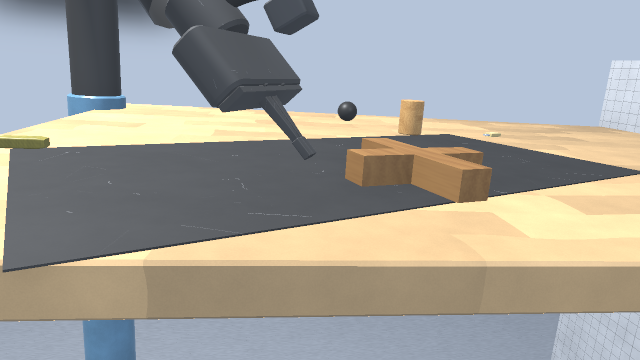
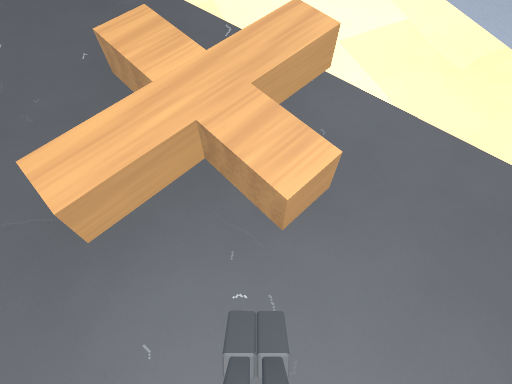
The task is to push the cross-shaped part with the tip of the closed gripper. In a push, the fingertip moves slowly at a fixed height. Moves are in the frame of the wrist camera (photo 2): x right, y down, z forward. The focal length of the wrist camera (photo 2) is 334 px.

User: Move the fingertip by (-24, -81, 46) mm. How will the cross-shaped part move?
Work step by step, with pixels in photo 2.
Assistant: The push goes from (256, 321) to (199, 89).
In photo 2, it goes mostly up.
The center of mass is at (205, 104).
The push's line passes through the center of mass.
Pushing up, through the center of mass, slides it with almost no turn.
Answer: It slides along with almost no turn.

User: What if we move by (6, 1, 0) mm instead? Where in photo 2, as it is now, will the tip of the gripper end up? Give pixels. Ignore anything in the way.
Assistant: (277, 325)
